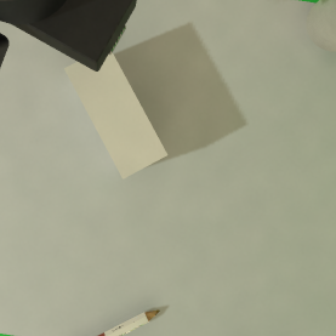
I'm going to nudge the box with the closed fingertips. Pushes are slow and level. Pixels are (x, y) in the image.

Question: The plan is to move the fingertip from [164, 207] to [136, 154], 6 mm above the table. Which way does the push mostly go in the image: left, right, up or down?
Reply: up

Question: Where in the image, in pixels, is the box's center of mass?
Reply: [115, 113]

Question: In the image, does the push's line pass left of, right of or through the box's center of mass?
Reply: Through it

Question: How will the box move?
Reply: It slides along with almost no turn.
